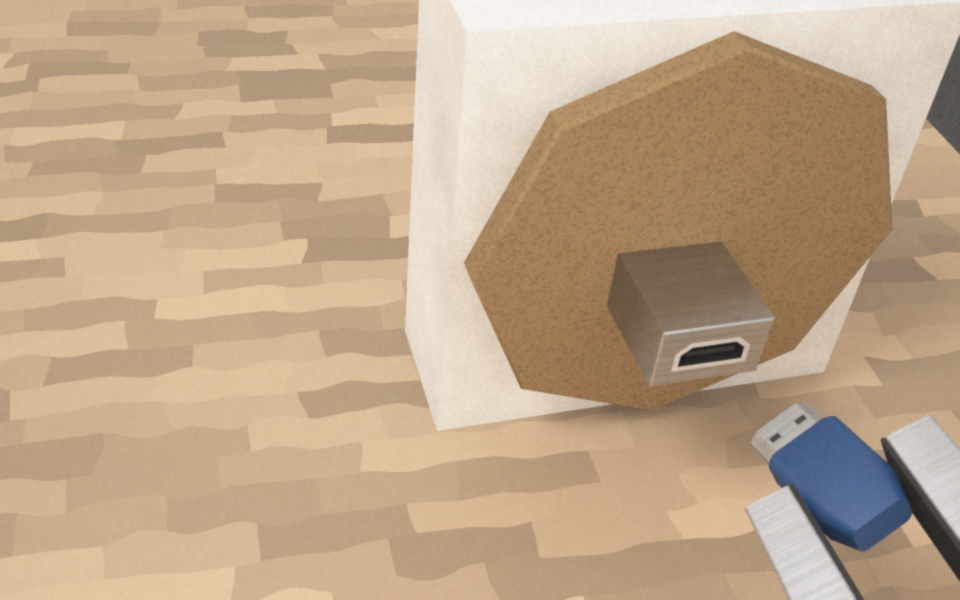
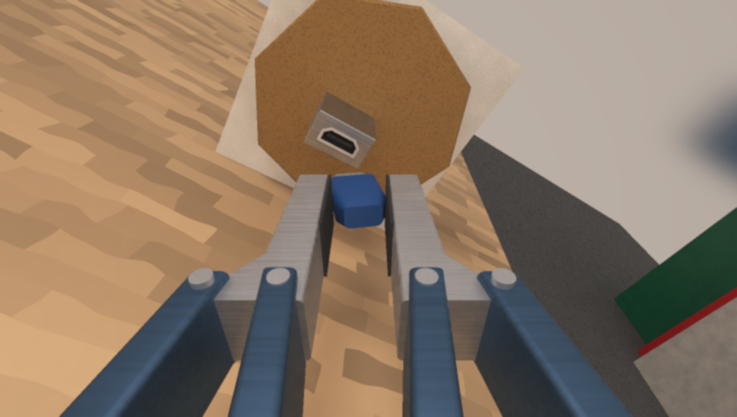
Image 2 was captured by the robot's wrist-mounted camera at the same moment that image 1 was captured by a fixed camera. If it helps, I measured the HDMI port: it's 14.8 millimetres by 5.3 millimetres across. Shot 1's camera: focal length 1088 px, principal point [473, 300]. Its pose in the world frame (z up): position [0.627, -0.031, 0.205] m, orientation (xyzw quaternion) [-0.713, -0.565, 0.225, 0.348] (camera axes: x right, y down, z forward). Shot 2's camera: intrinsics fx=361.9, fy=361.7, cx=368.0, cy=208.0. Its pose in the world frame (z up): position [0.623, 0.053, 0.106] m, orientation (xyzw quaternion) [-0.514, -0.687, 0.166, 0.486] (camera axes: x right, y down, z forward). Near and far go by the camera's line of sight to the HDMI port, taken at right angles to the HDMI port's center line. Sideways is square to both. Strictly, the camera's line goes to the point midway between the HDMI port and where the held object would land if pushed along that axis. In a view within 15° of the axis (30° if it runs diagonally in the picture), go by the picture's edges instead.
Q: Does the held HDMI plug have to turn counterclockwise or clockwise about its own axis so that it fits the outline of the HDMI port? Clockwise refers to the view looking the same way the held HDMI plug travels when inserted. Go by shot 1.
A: clockwise
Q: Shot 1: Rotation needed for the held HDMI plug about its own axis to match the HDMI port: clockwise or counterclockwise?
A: clockwise
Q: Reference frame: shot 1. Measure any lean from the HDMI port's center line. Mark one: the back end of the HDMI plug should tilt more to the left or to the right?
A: left
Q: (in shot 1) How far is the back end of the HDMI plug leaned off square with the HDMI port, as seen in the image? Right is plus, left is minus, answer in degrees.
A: 11°
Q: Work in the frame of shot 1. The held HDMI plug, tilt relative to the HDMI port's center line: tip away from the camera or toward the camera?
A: away
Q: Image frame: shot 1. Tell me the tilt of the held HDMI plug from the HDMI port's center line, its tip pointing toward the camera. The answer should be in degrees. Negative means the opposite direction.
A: -6
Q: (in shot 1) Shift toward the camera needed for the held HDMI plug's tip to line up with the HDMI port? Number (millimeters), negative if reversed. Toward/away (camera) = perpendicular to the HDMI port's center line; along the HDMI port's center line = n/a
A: 8.1
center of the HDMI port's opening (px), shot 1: [712, 353]
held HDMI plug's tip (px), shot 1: [778, 423]
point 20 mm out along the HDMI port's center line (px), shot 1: [754, 423]
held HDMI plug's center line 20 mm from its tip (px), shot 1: [840, 483]
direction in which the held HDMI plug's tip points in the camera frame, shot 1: [-0.36, -0.48, 0.80]
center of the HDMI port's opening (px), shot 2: [339, 141]
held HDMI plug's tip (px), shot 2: [349, 178]
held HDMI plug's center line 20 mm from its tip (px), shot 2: [357, 200]
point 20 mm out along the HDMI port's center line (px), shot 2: [335, 162]
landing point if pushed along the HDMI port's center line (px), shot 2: [351, 158]
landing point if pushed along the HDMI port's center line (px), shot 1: [741, 363]
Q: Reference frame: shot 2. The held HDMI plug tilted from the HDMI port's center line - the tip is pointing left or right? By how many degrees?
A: 9 degrees left
